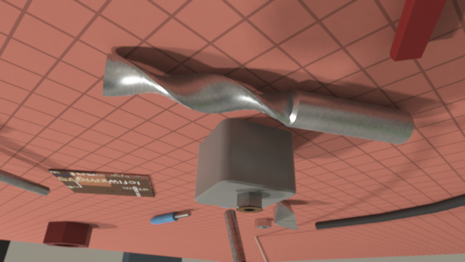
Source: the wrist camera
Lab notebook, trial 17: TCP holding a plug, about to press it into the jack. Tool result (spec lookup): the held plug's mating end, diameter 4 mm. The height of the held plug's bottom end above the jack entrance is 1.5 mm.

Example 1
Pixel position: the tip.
(229, 210)
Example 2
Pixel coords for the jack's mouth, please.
(249, 209)
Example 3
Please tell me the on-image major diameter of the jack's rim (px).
11
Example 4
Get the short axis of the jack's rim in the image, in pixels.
3
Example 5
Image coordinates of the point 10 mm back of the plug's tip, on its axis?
(235, 239)
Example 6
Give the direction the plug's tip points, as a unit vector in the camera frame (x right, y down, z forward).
[-0.22, -0.83, 0.51]
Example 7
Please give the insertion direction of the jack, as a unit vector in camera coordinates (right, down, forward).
[0.02, -0.89, 0.45]
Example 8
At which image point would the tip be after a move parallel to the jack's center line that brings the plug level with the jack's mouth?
(229, 206)
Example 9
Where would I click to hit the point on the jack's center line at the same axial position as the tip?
(249, 214)
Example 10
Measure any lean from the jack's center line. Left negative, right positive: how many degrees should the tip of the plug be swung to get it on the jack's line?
13.8°
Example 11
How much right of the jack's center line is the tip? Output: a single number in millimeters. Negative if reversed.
-7.3
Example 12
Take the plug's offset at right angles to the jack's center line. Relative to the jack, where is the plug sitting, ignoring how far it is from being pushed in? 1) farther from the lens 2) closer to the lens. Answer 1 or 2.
2
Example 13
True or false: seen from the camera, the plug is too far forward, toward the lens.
True
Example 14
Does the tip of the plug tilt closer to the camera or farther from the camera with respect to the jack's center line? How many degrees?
4.5° farther
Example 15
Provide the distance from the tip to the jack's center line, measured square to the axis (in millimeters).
8.8
